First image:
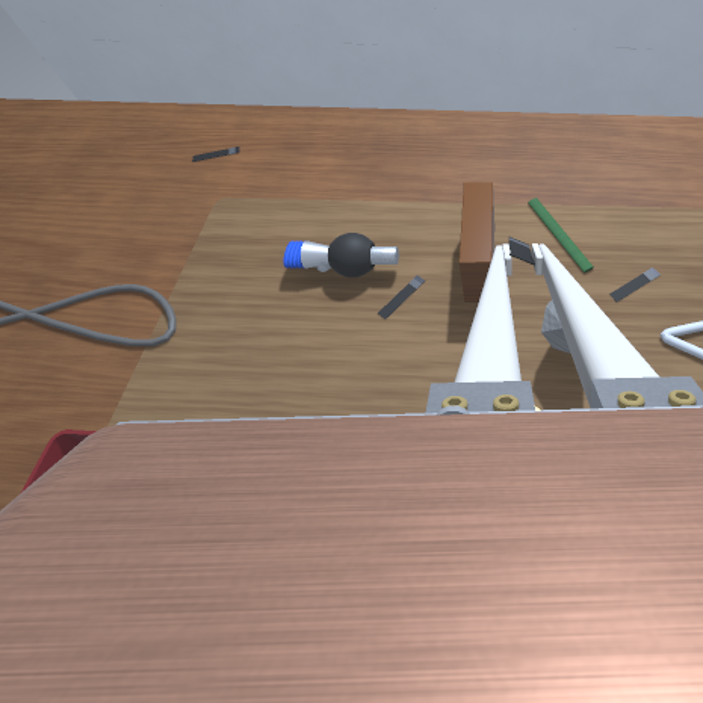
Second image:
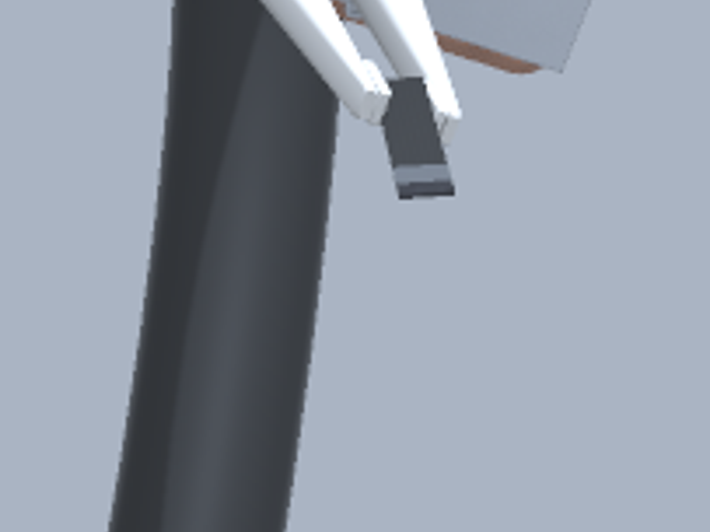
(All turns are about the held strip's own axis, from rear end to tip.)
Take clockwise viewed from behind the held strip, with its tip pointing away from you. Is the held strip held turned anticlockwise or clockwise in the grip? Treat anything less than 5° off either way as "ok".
clockwise
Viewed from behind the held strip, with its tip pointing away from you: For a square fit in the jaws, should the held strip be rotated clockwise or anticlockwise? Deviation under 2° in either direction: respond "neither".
anticlockwise
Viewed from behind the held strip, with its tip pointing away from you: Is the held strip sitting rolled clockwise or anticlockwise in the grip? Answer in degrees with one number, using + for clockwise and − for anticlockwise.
+24
